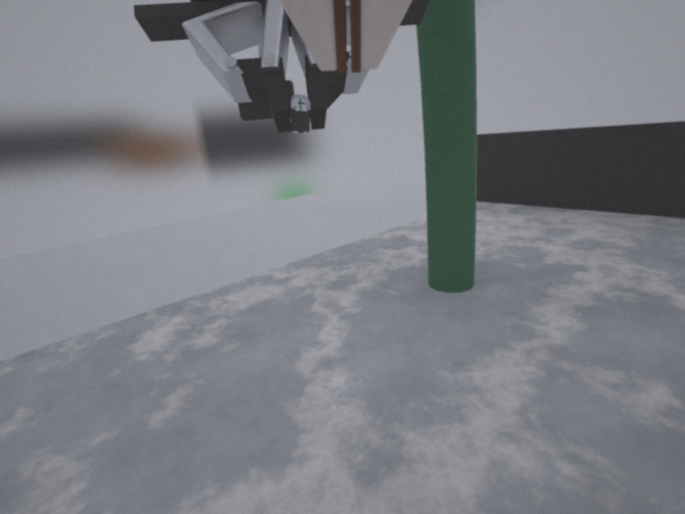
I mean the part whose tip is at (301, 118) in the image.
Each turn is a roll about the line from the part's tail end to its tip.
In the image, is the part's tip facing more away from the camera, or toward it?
Toward
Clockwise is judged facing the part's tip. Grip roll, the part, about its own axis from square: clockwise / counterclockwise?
Clockwise
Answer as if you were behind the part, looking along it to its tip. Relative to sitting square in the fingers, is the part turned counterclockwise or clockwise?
Counterclockwise
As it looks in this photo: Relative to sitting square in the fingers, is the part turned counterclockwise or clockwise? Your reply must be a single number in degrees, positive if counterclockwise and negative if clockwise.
-9
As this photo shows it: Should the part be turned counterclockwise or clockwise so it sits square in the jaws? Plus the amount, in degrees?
9 degrees counterclockwise
